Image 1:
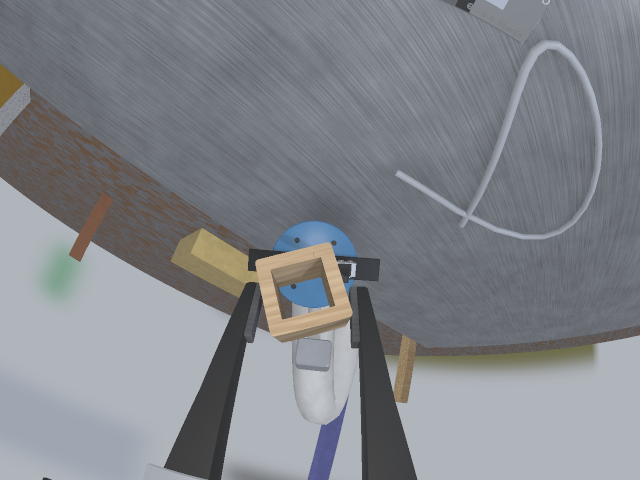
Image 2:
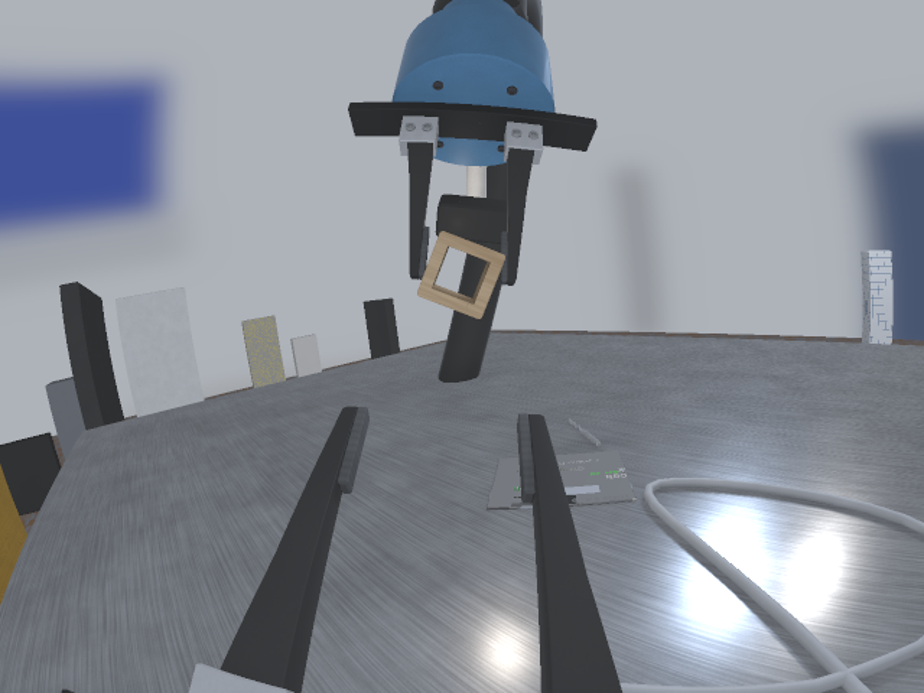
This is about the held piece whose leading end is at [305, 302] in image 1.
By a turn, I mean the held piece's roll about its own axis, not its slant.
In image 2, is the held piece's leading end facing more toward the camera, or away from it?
Toward

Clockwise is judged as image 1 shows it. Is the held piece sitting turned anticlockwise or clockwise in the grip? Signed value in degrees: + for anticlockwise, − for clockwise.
18

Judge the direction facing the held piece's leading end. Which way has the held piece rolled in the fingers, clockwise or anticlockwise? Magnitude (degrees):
Clockwise, 18°
